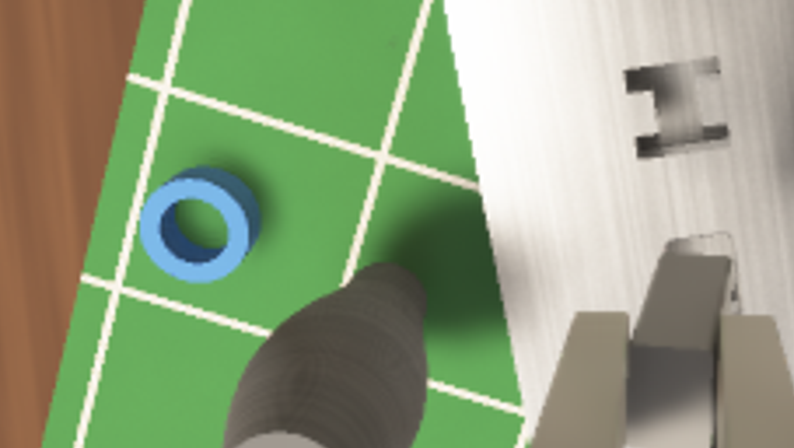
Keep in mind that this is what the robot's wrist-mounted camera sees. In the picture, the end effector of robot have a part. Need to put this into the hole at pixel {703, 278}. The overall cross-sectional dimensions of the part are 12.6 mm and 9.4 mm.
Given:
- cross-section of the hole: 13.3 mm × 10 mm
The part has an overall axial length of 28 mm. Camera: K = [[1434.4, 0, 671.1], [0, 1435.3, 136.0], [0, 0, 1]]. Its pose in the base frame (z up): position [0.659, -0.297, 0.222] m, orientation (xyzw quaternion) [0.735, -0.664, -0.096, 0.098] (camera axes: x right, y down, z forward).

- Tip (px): [694, 300]
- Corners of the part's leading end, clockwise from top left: [658, 251], [733, 256], [729, 348], [657, 343]
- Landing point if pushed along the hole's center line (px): [693, 203]
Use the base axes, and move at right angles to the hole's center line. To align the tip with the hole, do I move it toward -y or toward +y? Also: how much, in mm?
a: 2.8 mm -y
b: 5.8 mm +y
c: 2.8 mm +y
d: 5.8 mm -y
a
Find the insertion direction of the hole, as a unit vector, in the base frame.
[0.00, 0.00, -1.00]
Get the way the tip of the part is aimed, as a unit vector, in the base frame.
[0.02, -0.10, -0.99]
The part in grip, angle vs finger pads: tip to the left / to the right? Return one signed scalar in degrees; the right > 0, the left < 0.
+6.0
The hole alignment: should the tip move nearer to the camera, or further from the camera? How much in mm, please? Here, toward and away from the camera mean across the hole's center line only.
12.3 mm further
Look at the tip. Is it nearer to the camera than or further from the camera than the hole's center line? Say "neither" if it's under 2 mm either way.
Nearer
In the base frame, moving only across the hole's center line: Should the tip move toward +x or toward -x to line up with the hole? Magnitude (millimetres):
12.0 mm -x
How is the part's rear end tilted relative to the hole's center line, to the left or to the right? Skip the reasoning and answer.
Left
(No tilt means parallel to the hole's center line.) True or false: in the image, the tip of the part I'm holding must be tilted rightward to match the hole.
False
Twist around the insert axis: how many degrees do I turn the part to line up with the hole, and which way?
9.8°, counterclockwise
